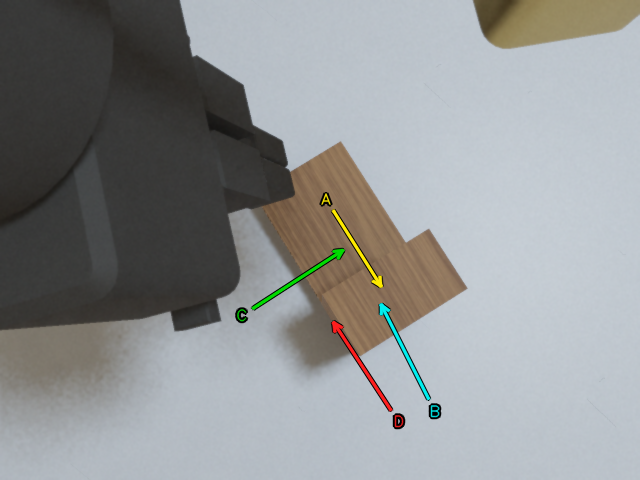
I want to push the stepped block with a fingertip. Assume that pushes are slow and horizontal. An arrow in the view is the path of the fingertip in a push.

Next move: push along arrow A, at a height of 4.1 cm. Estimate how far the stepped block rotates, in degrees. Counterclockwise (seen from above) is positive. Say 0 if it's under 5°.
0
